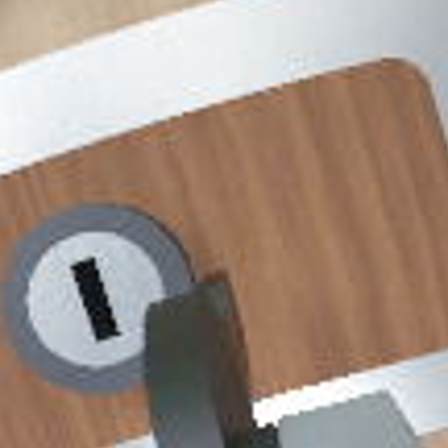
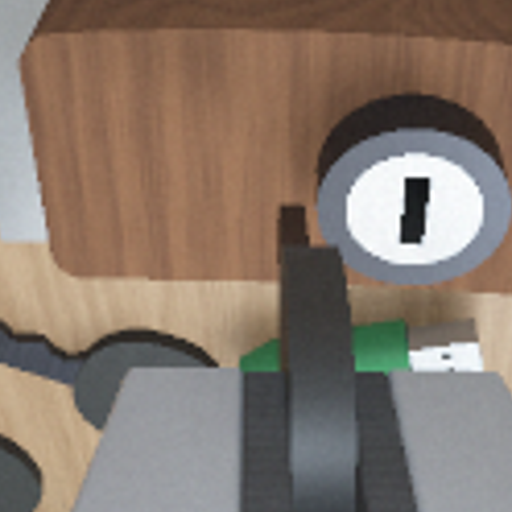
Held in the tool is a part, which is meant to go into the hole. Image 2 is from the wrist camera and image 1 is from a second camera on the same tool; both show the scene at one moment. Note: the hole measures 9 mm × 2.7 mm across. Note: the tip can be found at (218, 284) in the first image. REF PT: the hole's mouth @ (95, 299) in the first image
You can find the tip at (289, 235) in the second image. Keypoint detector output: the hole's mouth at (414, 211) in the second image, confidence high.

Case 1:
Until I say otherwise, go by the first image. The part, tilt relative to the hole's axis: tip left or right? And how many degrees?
left, 2°
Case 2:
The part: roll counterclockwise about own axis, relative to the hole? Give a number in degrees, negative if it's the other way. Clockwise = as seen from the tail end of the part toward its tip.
0
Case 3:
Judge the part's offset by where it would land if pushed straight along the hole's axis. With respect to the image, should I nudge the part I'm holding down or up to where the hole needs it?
down
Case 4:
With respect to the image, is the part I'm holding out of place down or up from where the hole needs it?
up
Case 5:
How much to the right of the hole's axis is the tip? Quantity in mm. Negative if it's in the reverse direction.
13.2
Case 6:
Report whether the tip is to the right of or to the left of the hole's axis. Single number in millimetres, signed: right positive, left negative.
13.2
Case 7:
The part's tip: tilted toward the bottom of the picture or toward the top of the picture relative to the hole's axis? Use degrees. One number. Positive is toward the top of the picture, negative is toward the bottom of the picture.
16
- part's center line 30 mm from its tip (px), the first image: (230, 425)
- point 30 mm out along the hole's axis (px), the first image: (52, 333)
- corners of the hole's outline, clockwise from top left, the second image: (405, 176), (431, 178), (422, 244), (398, 243)
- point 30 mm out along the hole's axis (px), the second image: (433, 413)
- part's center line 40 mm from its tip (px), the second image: (308, 451)
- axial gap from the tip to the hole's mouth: 7.8 mm
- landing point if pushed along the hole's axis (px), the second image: (291, 191)
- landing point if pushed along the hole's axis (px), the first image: (218, 279)
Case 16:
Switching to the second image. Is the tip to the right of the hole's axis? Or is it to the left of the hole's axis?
left
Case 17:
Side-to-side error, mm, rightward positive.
-13.0 mm
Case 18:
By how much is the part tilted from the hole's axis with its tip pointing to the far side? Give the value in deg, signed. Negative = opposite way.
16
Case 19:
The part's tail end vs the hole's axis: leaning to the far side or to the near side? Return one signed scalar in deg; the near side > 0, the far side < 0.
16
